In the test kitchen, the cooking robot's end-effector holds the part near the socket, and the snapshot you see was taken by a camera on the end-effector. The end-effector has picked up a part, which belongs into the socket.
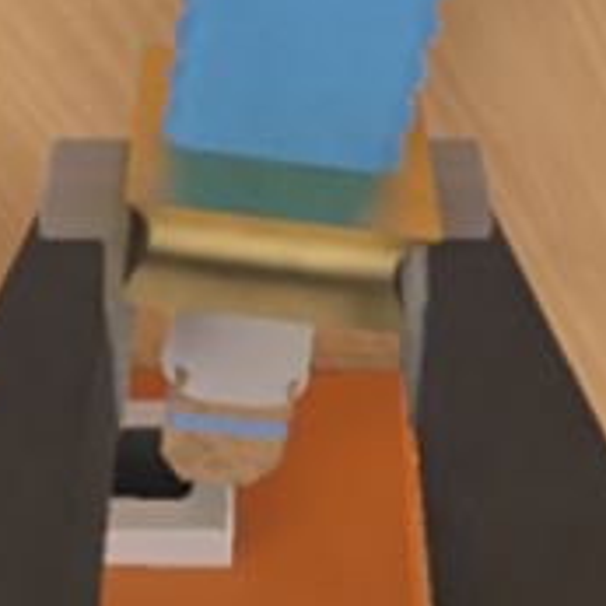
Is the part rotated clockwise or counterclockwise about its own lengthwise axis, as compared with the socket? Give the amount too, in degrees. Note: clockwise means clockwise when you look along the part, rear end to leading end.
1 degree counterclockwise
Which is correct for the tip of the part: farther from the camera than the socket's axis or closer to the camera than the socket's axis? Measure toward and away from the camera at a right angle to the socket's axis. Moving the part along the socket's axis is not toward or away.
closer
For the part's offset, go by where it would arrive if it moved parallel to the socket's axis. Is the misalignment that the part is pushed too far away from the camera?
No
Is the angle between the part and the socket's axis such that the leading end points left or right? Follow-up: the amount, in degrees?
10 degrees left
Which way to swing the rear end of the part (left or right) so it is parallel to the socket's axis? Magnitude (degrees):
10 degrees left
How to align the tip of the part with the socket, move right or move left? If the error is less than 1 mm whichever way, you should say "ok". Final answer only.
left
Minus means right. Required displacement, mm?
10.2 mm
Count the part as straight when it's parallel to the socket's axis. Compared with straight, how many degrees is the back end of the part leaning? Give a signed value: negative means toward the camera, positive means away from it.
+4°
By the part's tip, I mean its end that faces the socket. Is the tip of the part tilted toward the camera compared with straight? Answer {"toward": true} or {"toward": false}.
{"toward": true}
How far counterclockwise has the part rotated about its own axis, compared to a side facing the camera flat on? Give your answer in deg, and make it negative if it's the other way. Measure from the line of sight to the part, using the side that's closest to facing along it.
8
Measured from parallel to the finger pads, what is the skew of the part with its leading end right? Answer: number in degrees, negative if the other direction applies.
-9
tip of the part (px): [214, 464]
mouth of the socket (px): [133, 462]
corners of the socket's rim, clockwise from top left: [80, 428], [193, 430], [189, 497], [71, 495]
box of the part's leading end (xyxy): [179, 442, 248, 486]
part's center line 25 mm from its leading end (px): [244, 321]
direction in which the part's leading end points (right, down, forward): [-0.16, 0.75, 0.64]
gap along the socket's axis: 2.9 mm
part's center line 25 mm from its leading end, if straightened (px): [208, 332]
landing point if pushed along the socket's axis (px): [215, 477]
